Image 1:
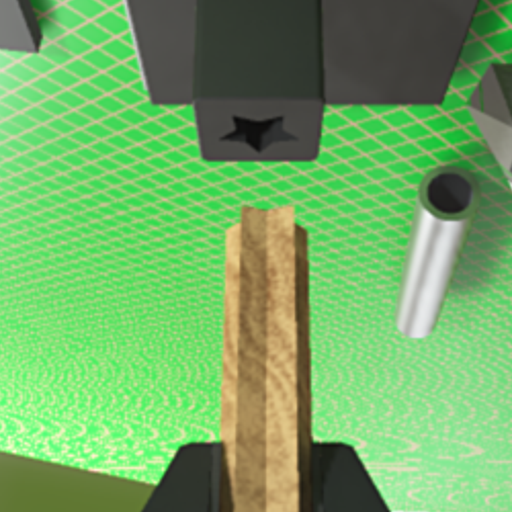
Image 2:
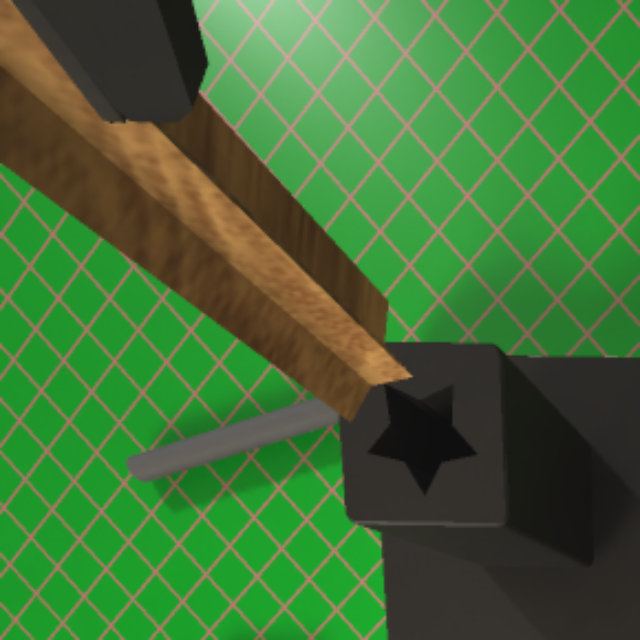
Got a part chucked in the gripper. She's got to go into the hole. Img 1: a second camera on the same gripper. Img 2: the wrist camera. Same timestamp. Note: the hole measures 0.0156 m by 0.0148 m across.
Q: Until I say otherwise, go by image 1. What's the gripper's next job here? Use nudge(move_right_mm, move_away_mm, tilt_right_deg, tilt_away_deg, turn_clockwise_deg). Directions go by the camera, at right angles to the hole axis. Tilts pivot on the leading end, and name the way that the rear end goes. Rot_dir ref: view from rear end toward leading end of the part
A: nudge(-1.5, 2.9, 0, 6, 0)
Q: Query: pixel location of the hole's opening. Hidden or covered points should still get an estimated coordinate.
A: (259, 133)
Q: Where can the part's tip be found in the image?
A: (267, 220)
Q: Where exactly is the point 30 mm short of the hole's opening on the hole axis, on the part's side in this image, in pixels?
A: (258, 287)
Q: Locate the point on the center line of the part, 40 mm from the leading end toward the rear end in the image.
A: (266, 455)
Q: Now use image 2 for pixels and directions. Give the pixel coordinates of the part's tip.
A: (353, 358)
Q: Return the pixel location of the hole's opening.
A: (421, 434)
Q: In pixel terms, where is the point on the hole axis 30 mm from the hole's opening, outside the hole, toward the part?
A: (276, 344)
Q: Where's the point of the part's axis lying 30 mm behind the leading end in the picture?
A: (123, 153)
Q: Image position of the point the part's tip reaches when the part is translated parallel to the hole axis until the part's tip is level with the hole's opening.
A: (431, 412)
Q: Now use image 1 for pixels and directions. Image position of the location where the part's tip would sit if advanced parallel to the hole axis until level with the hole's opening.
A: (267, 125)
